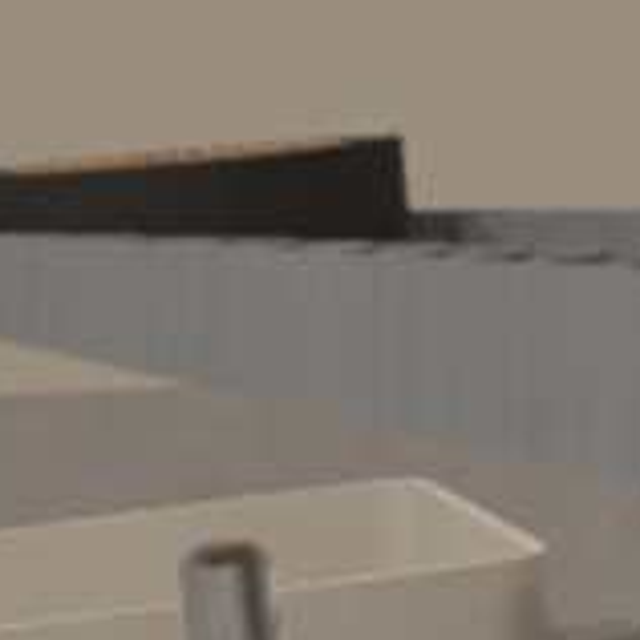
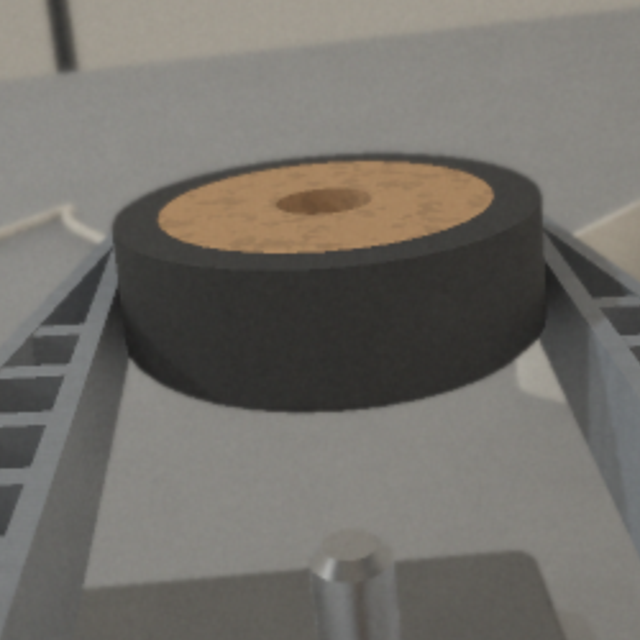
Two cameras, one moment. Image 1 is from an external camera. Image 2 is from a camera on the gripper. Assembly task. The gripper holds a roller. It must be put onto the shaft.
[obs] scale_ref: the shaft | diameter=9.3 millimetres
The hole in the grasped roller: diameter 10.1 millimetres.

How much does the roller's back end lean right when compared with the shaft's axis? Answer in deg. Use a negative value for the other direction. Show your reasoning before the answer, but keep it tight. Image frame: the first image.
Lower end at (191, 290)
10 mm back along its center line: (182, 189)
If it were straight, that would be at (179, 190)
The difference has a component of 2.6 px right
At about 10.22 px/mm, that's 2.6 / 10.22 = 0.3 mm
Its back end leans asin(0.3 / 10) = 2° that way, so its lower end points left
Answer: +2
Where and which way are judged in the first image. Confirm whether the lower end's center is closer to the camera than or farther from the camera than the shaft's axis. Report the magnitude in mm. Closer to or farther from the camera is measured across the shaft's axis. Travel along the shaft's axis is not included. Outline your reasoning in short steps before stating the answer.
The first image: lower end at (191, 290), shaft at (223, 544)
The second image: lower end at (333, 322), shaft at (349, 544)
Let g be the gap along the axis, d the offset away from the first image's camera, and s the offset to the right in the first image
s ≈ -0.2 mm
In the first image it looks 25.1 mm out along the axis: 0.99 g + 0.14 d = 25.1
In the second image it looks 0.9 mm across the axis (right is positive): 0.79 d + 0.61 s = 0.9
Solving: g = 25.2 mm, d = 1.3 mm
Answer: Farther, 1.3 mm
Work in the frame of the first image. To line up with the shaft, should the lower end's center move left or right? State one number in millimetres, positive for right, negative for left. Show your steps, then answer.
Lower end at (191, 290), shaft at (223, 544)
Gap along the axis ≈ 25.2 mm
Pushed straight on, it lands at (221, 542)
Its miss has a component of 2.1 px left
Scale that way ≈ 10.18 px/mm
Offset = 2.1 / 10.18 = 0.2 mm
Answer: +0.2
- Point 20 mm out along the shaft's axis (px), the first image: (200, 343)
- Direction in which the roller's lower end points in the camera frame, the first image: [0.09, 0.99, 0.05]
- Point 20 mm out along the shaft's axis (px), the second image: (330, 372)
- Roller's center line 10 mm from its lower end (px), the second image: (326, 231)
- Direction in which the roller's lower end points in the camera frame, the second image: [0.09, 0.98, 0.19]
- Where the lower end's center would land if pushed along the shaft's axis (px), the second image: (357, 538)
